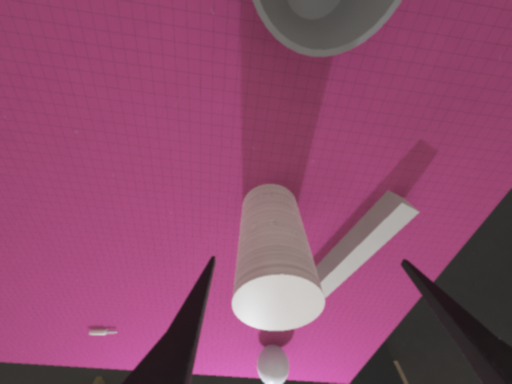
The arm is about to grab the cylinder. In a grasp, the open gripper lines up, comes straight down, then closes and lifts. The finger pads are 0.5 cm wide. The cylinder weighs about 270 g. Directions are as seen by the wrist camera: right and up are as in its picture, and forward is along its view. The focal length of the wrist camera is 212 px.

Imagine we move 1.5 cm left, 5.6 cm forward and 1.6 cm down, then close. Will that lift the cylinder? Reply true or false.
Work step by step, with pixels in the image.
Open fingertips: (210, 256) and (337, 258)
Their height above the table: 6.8 cm
Way in: clear.
The fingers overlap it by 4.3 cm from their tips.
Width at the pads: 5.8 cm
Once gripped, the pads press on it head-on.
Weight: about 270 g
Center of mass: (272, 243), 0.3 cm horizontally from the middle of where it's gripped
The pads can hold that.
Answer: true

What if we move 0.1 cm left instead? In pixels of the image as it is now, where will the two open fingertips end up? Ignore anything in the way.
(213, 258) and (399, 261)

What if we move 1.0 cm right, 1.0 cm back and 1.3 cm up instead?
(231, 238) and (434, 241)

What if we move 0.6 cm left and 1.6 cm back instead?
(197, 268) and (412, 272)

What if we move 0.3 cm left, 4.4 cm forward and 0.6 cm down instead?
(222, 247) and (358, 250)

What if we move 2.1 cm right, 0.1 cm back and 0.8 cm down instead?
(253, 273) and (440, 276)
